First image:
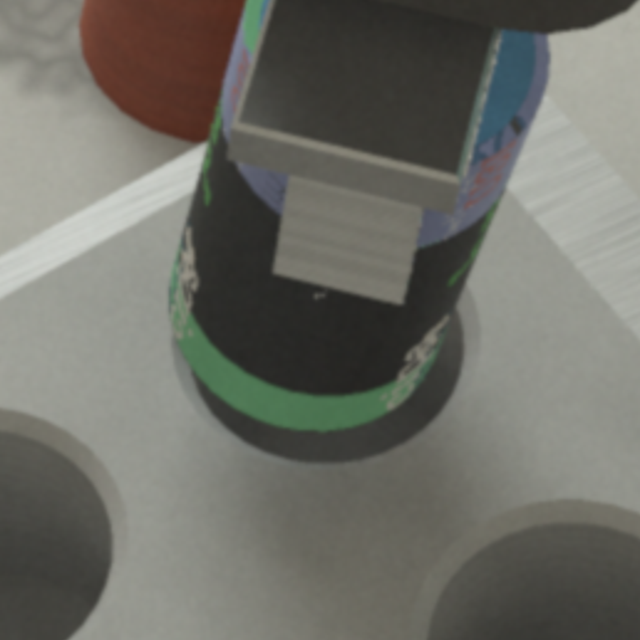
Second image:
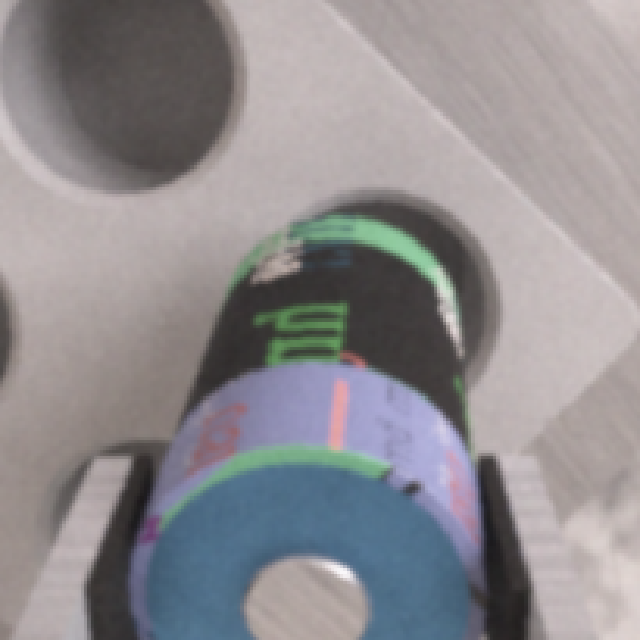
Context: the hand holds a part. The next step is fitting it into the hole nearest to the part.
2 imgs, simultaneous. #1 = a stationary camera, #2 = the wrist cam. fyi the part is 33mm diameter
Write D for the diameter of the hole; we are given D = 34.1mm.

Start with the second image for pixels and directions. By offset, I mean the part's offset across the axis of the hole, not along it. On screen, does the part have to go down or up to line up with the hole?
Down
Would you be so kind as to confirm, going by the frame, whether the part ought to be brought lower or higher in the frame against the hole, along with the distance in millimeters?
Lower, 1 mm
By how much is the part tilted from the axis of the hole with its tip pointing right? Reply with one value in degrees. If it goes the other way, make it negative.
2.1
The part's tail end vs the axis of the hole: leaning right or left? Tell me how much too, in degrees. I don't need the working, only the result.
2.1 degrees left
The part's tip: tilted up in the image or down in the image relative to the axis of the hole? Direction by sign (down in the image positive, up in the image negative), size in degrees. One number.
-11.3
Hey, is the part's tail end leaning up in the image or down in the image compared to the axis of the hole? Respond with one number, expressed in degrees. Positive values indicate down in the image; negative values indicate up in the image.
11.3
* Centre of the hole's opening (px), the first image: [326, 336]
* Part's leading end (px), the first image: [304, 309]
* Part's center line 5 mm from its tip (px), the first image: [311, 289]
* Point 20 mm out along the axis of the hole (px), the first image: [323, 245]
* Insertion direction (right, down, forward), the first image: [0.02, 0.59, 0.81]
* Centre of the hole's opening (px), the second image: [374, 315]
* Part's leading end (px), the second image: [340, 327]
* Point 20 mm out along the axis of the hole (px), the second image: [376, 347]
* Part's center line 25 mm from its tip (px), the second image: [329, 413]
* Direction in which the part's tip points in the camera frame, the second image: [0.03, -0.44, 0.90]
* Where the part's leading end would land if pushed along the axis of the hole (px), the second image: [341, 307]
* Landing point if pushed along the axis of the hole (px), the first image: [307, 368]
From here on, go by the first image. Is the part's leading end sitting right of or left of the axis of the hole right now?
Left
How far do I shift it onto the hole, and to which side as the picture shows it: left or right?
2 mm to the right
